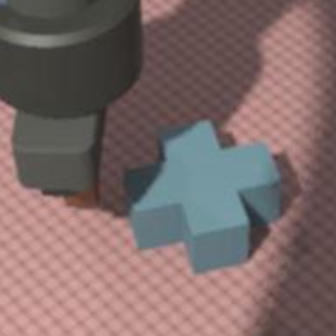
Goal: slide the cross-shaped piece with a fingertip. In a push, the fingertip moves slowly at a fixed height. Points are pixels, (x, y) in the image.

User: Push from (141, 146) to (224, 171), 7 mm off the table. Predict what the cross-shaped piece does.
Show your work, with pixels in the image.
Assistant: In the image, it goes mostly right.
The center of mass is at (201, 196). Projected to the push's height, it's at (201, 207).
The push's line passes above the center of mass.
Pushing right, above the center of mass, turns it clockwise.
Answer: It slides, and turns clockwise by about 40° (seen from above).
